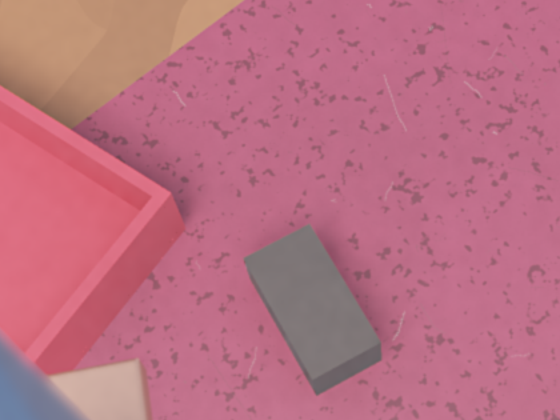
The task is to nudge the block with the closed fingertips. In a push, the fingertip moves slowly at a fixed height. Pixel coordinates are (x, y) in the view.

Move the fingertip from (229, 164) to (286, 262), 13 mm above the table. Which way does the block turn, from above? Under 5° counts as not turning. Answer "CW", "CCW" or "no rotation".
no rotation
